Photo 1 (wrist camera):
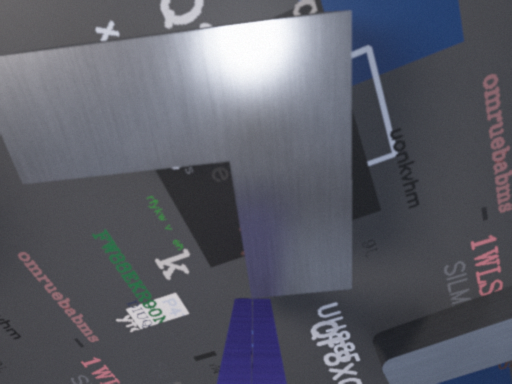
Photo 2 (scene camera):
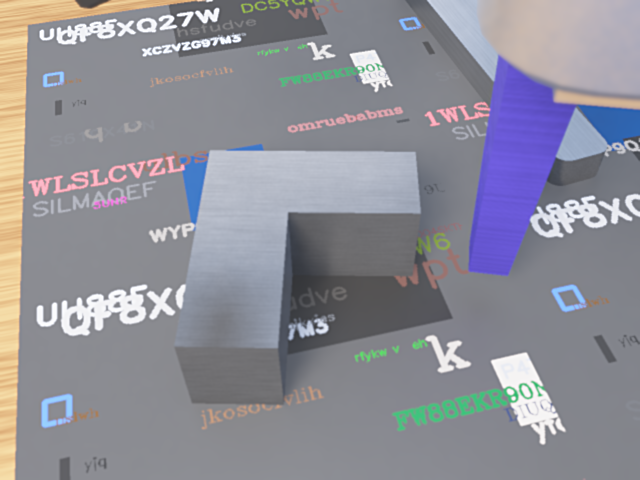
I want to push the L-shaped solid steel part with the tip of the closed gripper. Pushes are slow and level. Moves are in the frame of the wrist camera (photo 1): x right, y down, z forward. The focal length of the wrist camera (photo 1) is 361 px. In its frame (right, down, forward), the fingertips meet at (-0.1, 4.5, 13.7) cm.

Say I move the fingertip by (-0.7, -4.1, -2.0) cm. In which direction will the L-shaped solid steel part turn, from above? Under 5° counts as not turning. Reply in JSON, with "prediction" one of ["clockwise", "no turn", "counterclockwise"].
{"prediction": "no turn"}

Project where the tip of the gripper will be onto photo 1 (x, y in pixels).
(229, 204)

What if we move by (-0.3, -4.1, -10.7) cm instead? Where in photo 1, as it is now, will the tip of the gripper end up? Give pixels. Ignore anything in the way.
(204, 233)

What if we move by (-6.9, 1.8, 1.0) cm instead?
(83, 345)
